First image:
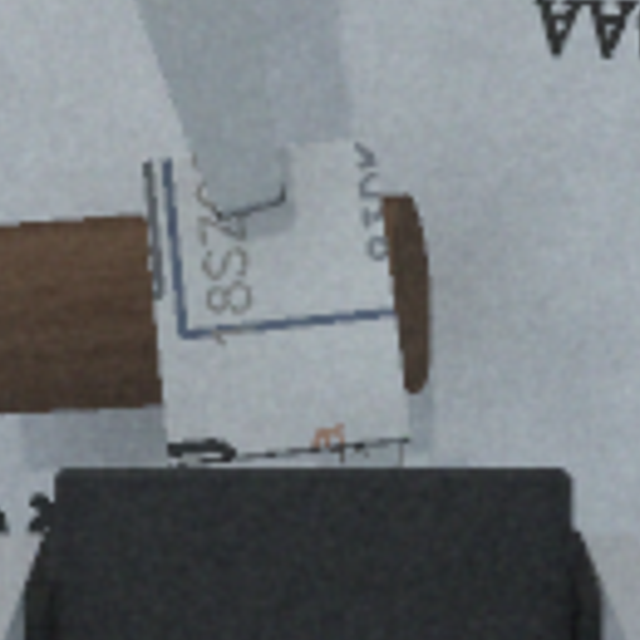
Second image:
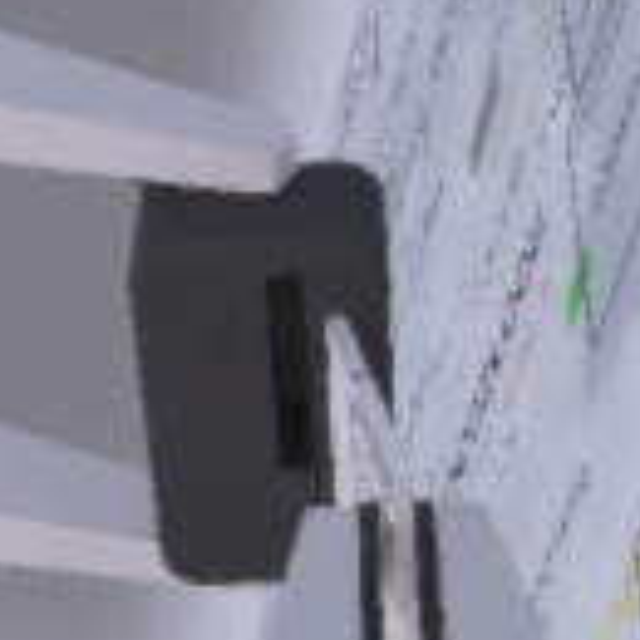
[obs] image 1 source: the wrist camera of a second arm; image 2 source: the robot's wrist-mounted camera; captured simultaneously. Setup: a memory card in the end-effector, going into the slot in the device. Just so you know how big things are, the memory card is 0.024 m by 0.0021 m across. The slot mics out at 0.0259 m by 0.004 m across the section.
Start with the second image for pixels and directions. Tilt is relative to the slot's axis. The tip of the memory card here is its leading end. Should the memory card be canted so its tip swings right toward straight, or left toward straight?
Right

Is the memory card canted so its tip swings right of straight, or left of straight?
Left
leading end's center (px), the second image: [340, 414]
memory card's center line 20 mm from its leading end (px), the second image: [379, 514]

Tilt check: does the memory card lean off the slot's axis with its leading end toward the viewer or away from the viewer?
away

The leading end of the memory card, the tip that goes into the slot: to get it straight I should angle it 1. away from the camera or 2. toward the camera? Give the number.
2
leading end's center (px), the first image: [290, 453]
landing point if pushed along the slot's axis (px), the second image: [339, 405]
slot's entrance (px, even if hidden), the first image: [245, 468]
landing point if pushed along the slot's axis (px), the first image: [290, 469]
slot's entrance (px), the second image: [290, 375]
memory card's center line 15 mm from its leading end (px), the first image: [274, 308]
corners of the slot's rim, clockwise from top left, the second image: [264, 275], [303, 273], [315, 469], [279, 471]

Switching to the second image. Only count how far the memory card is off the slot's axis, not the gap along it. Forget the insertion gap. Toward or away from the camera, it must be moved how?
Toward the camera
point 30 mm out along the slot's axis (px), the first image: [246, 161]
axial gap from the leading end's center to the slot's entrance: 1.6 mm
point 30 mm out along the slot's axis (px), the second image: [287, 561]

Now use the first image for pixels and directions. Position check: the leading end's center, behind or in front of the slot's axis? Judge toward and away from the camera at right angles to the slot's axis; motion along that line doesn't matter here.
behind

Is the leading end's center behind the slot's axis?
yes
